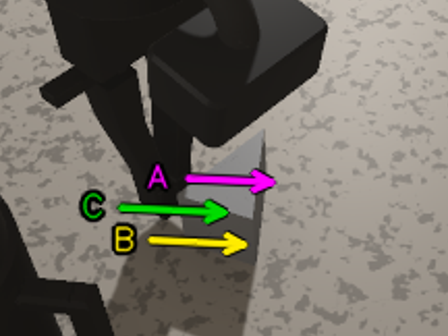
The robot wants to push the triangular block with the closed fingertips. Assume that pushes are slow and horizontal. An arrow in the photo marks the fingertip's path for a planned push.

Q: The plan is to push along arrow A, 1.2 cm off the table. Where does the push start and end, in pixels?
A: From [188, 178] to [270, 182]

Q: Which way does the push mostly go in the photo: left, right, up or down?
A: right

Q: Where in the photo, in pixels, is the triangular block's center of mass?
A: [234, 204]

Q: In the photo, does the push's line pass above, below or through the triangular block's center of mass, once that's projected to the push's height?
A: Above it

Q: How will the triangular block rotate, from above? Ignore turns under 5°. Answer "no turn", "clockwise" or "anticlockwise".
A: clockwise
